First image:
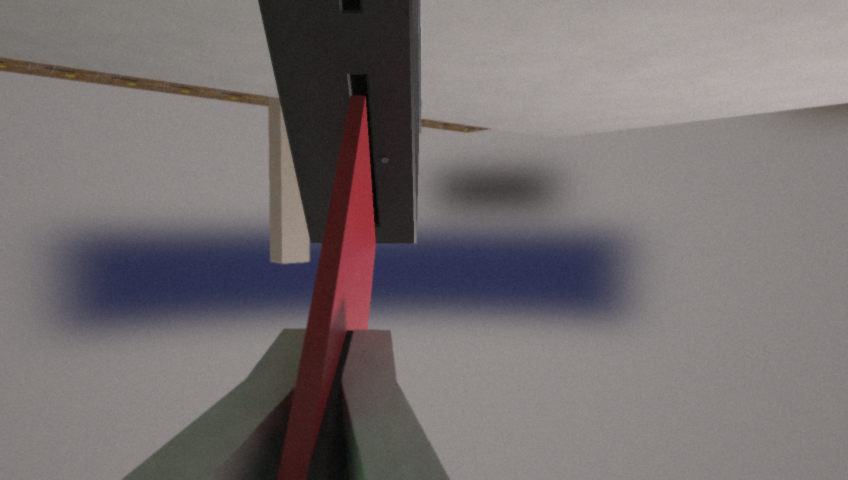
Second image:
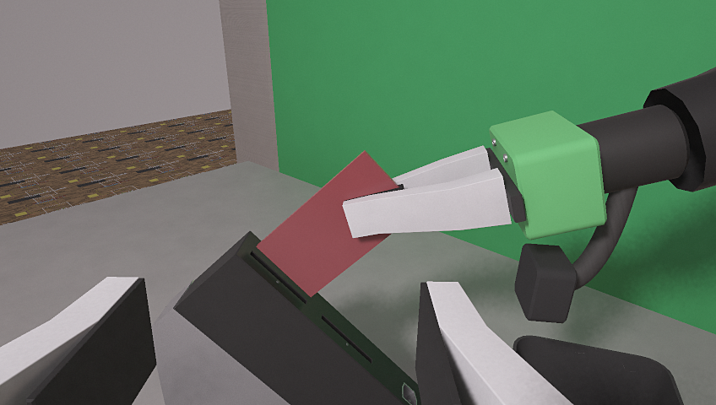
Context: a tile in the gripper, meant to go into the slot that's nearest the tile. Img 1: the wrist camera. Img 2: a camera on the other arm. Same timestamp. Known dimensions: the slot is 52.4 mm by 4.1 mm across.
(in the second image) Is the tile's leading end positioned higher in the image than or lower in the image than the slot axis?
higher
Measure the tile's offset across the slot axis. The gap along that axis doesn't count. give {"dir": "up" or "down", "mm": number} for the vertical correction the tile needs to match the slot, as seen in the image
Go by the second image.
{"dir": "down", "mm": 1.4}
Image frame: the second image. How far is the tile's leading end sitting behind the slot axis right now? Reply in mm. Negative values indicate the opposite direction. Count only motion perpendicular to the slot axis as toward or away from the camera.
-0.5
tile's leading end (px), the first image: (364,178)
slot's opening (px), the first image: (365,159)
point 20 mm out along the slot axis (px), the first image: (359,206)
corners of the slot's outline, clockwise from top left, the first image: (349,75), (365,75), (378,225), (365,225)
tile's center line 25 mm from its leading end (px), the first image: (356,242)
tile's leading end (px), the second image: (284,271)
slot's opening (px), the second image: (279,277)
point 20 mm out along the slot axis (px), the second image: (299,261)
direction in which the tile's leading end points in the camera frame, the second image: [-0.73, 0.61, 0.31]
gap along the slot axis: 6.6 mm
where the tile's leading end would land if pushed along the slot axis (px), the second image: (277,276)
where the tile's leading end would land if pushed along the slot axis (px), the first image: (366,163)
